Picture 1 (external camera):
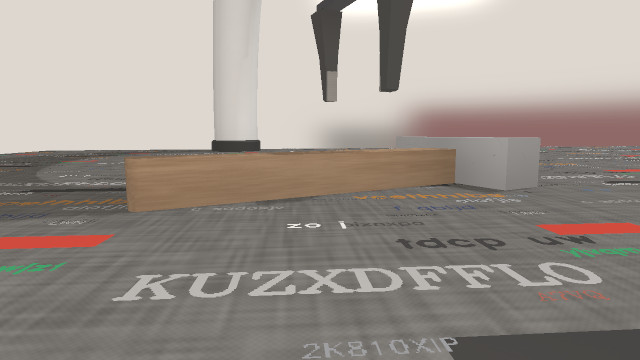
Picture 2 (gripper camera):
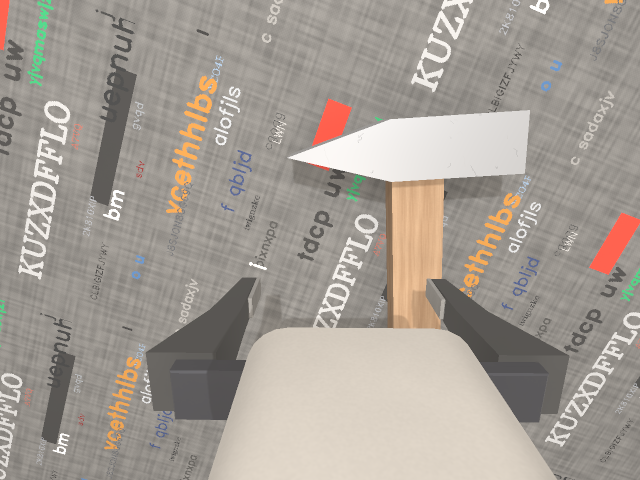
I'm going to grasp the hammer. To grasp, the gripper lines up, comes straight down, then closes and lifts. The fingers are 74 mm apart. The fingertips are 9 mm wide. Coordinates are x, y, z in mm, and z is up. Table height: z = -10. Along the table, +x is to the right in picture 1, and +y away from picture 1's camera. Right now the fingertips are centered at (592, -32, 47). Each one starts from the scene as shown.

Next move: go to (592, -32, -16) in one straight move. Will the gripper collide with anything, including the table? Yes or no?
Yes

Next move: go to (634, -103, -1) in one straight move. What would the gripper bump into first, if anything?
The hammer

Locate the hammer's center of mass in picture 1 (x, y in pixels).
(448, 159)

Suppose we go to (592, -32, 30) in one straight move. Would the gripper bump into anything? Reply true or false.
false
